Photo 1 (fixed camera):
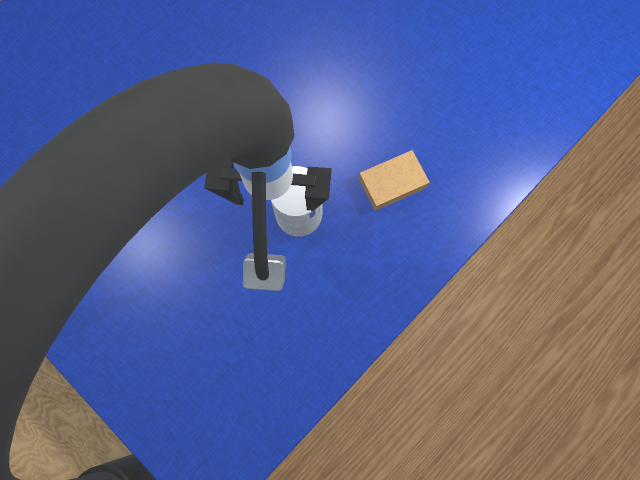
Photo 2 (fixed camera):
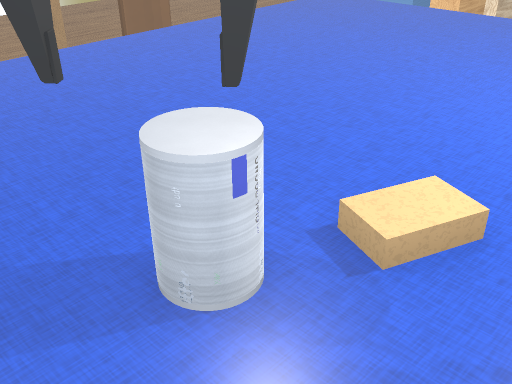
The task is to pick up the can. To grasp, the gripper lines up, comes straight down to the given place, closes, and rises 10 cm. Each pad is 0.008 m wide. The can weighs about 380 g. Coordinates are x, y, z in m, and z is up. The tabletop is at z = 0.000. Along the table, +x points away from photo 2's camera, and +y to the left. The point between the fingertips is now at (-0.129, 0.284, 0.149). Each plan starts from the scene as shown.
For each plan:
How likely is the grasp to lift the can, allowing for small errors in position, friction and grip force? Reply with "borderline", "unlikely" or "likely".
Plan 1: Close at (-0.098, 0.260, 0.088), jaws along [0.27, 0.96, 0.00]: likely
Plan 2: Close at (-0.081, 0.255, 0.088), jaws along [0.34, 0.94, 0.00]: likely
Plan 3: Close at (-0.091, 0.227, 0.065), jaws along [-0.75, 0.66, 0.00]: unlikely
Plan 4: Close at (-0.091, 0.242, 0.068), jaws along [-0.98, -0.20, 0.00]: likely
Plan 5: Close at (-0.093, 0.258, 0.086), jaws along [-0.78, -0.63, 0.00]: likely
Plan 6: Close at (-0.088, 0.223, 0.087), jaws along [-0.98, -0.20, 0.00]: unlikely
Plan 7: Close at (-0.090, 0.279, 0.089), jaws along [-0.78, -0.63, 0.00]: unlikely
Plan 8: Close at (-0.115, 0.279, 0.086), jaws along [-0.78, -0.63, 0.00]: unlikely
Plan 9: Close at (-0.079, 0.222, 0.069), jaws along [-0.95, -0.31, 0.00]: unlikely
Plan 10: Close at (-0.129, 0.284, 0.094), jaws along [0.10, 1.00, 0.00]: unlikely
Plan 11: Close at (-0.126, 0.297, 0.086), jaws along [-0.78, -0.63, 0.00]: unlikely
